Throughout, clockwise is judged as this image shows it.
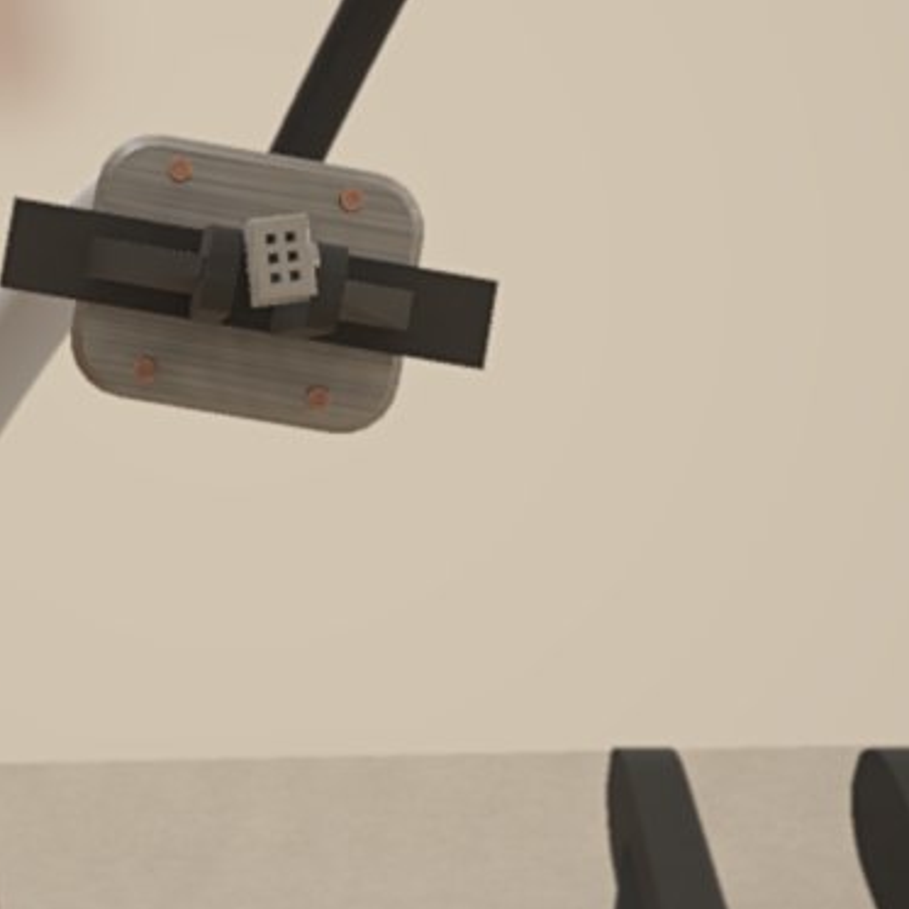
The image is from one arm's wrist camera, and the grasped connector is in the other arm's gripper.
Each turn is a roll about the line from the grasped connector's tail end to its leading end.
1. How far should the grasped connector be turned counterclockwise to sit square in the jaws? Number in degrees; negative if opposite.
-17
